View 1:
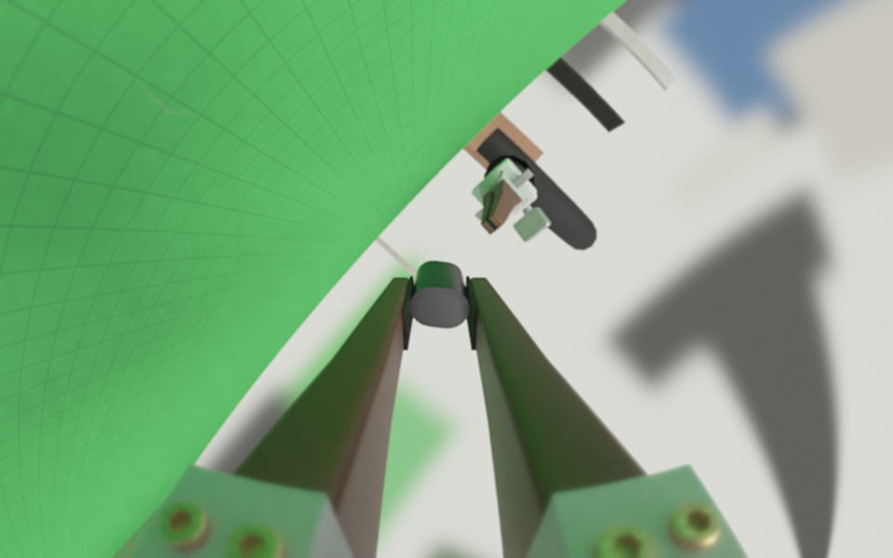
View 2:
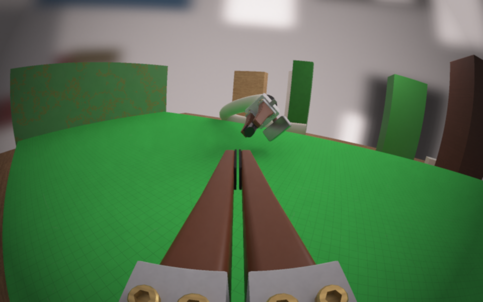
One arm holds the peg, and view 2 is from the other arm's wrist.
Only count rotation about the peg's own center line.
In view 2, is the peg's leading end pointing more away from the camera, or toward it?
Toward
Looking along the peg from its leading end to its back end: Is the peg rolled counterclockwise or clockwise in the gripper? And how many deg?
8 deg counterclockwise
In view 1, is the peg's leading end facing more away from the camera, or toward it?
Away
